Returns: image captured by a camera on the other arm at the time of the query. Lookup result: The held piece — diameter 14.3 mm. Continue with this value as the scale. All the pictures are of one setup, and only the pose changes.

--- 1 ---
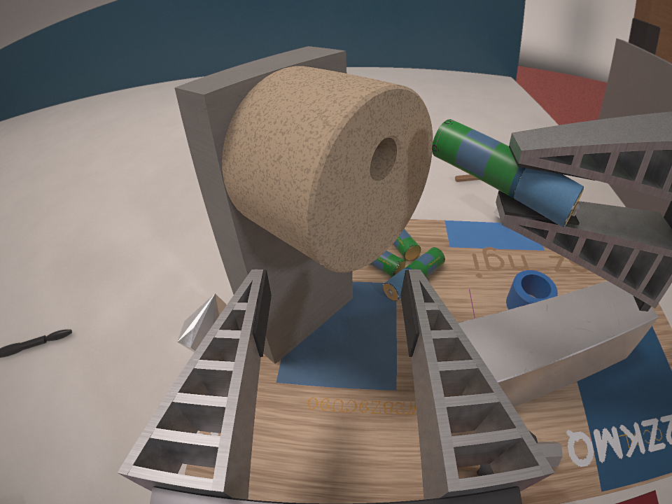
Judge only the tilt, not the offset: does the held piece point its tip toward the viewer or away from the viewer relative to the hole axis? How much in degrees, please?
0.6° toward
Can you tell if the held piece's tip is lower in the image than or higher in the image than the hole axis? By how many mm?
13.8 mm higher
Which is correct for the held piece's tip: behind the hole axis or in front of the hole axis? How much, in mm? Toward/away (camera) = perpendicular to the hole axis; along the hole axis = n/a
13.9 mm behind
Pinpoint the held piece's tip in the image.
(442, 137)
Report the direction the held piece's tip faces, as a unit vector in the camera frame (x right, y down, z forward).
[-0.71, -0.52, 0.49]
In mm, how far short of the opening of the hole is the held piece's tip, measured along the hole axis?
10.1 mm

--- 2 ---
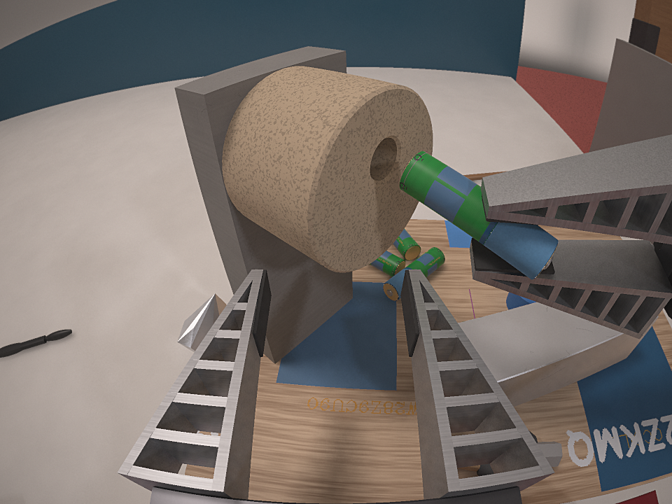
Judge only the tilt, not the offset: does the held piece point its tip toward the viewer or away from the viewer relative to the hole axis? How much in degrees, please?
10.2° toward
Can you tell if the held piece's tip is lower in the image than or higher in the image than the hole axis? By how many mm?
0.1 mm higher
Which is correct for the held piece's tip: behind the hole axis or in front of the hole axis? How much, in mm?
0.1 mm behind
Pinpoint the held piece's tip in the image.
(411, 169)
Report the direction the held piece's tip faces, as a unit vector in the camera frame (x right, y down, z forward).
[-0.76, -0.57, 0.33]
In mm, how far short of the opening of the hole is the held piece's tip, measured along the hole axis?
9.9 mm

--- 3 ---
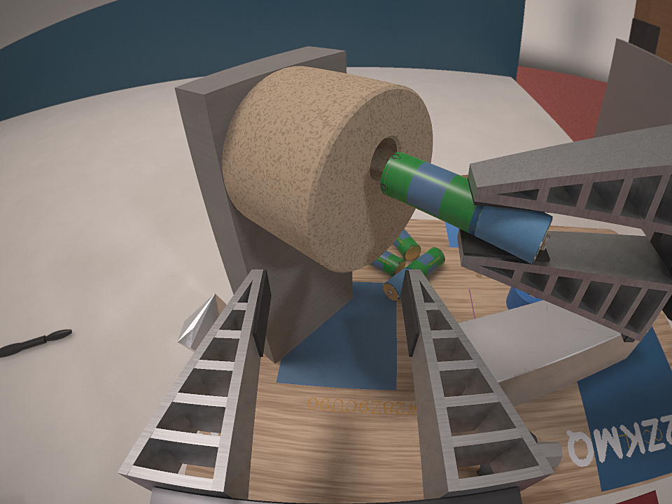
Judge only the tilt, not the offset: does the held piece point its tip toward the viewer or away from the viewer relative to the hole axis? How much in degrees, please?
4.7° toward
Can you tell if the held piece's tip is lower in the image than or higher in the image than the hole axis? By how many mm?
3.1 mm lower
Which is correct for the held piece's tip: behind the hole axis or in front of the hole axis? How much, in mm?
4.4 mm in front
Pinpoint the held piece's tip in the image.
(392, 173)
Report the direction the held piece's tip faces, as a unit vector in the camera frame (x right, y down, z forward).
[-0.78, -0.43, 0.46]
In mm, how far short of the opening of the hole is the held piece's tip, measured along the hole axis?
6.2 mm

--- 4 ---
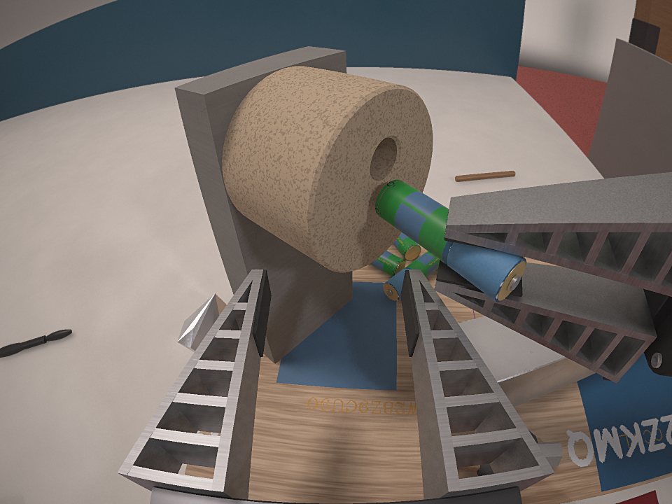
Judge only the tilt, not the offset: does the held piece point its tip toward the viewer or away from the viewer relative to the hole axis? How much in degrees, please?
8.8° away
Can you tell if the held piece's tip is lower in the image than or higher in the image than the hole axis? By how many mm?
11.2 mm lower
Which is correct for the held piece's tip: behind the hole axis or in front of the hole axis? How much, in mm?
5.1 mm behind
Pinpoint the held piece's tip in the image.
(390, 198)
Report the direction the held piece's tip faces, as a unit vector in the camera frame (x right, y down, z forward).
[-0.59, -0.52, 0.62]
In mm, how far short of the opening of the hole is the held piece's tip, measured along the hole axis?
4.0 mm

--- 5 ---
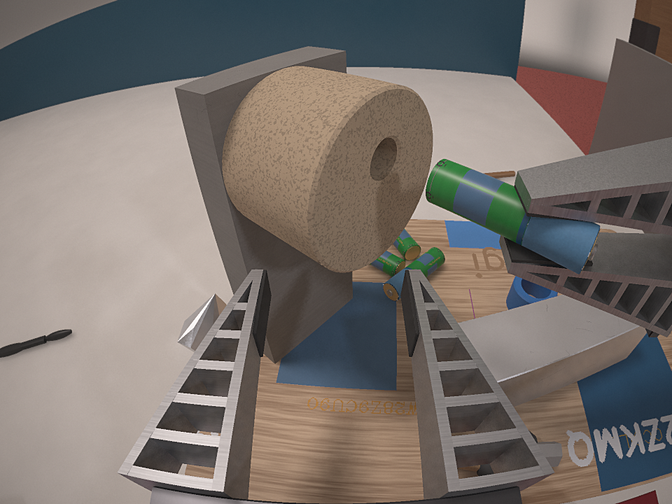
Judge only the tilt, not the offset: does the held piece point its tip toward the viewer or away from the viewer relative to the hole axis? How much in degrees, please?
0.0°
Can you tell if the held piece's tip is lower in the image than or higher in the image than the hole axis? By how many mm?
0.0 mm
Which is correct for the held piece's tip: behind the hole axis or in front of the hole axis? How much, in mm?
0.0 mm
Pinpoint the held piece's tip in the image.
(436, 180)
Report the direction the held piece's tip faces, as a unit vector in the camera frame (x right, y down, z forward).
[-0.73, -0.43, 0.53]
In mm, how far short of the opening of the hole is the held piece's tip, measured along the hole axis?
19.3 mm

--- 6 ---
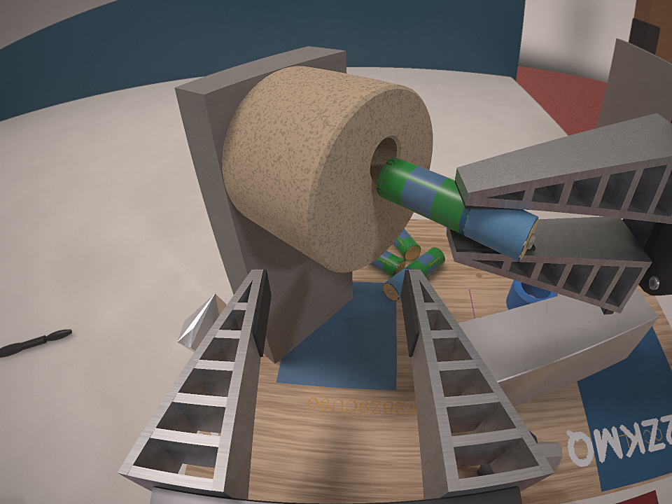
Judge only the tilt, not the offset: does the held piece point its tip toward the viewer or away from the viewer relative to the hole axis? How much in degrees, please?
2.3° toward
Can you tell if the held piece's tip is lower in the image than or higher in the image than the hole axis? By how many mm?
5.0 mm lower
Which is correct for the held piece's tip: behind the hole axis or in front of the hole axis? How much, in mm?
2.3 mm behind
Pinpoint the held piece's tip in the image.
(388, 177)
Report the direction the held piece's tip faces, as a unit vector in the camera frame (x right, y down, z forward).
[-0.76, -0.43, 0.50]
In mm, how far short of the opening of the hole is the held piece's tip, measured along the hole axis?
1.8 mm

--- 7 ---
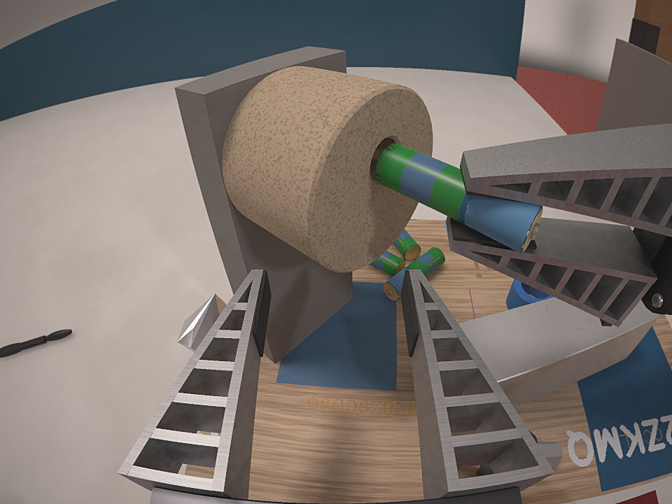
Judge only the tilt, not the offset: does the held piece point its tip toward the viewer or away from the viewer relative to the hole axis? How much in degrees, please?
0.9° toward
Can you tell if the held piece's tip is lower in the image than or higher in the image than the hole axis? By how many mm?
0.8 mm lower
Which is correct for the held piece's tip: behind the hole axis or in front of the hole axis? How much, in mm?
2.0 mm in front
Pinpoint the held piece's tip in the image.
(388, 163)
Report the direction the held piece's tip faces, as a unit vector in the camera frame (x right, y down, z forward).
[-0.73, -0.45, 0.51]
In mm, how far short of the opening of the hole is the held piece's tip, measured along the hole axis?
2.3 mm

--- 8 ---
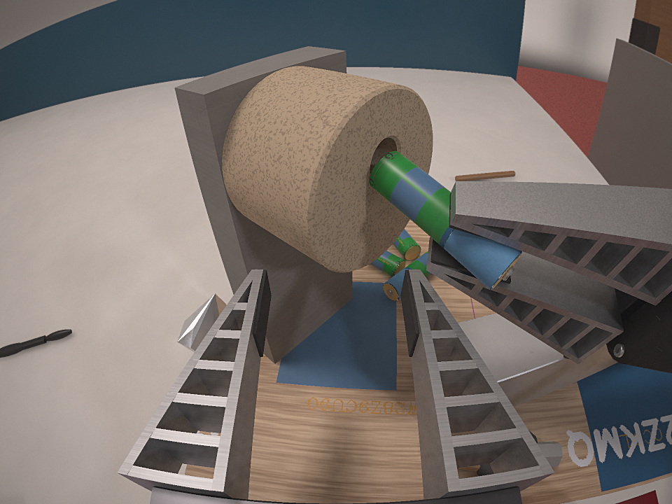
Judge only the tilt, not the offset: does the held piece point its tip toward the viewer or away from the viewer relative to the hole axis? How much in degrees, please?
3.3° toward
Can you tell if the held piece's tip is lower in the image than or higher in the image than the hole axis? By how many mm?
2.8 mm lower
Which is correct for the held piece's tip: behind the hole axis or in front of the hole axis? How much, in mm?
2.3 mm in front
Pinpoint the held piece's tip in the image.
(384, 169)
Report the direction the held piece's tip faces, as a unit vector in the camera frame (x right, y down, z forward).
[-0.65, -0.64, 0.40]
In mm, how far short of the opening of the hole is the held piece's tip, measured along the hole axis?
1.8 mm
